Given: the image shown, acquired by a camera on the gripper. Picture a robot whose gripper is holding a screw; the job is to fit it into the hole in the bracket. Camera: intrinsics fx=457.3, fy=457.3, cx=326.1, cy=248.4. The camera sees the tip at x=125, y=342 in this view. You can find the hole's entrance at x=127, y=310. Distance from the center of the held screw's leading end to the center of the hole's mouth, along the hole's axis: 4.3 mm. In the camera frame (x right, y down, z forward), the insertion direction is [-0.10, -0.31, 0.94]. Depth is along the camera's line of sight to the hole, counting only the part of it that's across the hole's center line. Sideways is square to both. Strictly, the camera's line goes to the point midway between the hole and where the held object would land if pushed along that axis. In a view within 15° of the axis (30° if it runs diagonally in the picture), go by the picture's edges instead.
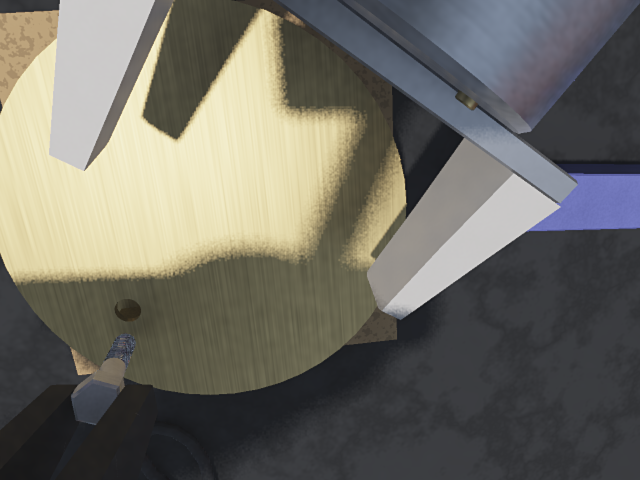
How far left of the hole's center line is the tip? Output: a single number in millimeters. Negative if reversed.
-4.5

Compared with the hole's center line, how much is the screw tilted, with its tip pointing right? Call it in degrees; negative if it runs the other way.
-2

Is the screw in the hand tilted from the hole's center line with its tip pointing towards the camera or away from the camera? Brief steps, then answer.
If it were straight, the screw would be seen about 34° from end-on
It's seen about 19° from end-on
Its back end leans 34 - 19 = 15° towards the camera, so its tip points away from the camera
Answer: away

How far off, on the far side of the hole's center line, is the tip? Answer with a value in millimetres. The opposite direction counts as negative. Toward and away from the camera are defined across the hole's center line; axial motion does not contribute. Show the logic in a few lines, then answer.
Tip at x=125, y=342, hole at x=127, y=310
Gap along the axis ≈ 4.3 mm
Pushed straight in, it lands at x=129, y=335
Its miss has a component of 21.7 px away from the camera
Scale that way ≈ 3.02 px/mm
Offset = 21.7 / 3.02 = 7.2 mm
Answer: 7.2
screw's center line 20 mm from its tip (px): x=113, y=368
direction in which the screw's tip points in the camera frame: [-0.27, -0.12, 0.95]
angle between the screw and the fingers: 23°
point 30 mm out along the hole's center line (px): x=88, y=366
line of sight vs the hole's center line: 31°
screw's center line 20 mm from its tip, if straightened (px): x=100, y=383
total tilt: 15°
